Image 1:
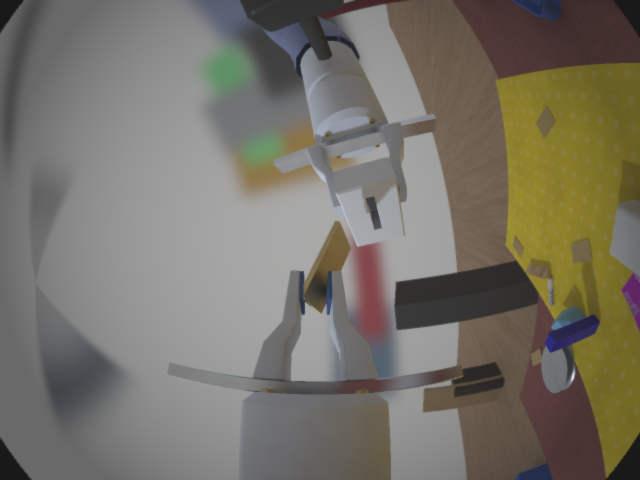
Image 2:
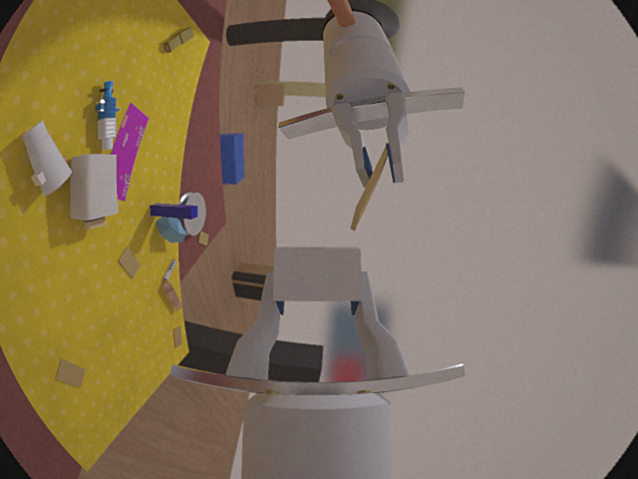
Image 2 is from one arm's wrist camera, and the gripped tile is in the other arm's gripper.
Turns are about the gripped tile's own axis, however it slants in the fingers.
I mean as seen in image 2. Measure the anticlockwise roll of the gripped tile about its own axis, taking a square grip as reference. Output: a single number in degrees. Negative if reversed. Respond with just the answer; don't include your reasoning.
-21.5
